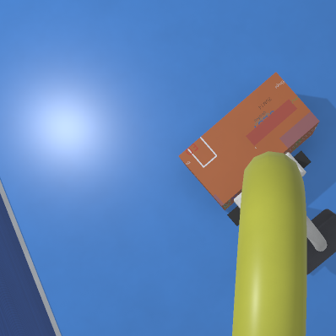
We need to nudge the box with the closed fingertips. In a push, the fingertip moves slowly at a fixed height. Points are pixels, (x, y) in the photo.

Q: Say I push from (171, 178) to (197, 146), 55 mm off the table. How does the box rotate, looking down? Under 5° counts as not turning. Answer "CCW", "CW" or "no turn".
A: CW
